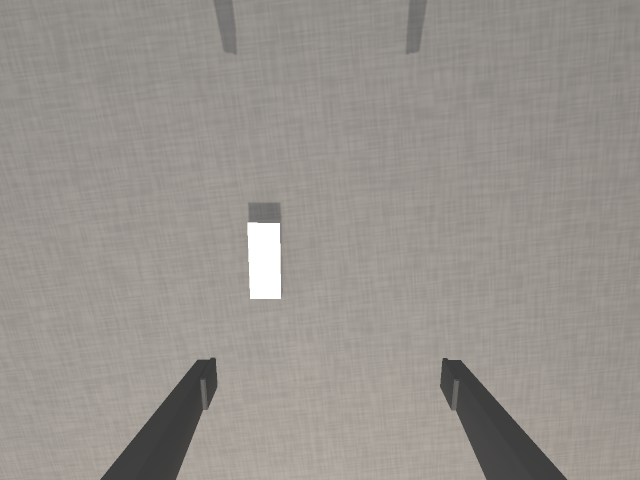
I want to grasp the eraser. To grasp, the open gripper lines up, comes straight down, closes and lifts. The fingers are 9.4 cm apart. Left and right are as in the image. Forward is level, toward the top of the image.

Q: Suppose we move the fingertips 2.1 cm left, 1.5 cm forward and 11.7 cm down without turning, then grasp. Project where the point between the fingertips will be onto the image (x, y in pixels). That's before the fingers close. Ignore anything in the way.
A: (296, 257)

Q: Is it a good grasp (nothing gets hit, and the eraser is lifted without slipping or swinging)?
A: No.
